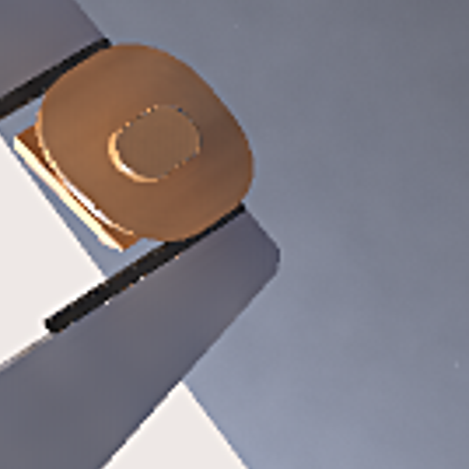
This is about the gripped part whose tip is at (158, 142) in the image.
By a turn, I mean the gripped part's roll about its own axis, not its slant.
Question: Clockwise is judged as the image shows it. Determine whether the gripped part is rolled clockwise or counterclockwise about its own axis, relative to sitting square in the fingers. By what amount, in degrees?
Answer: counterclockwise, 1°
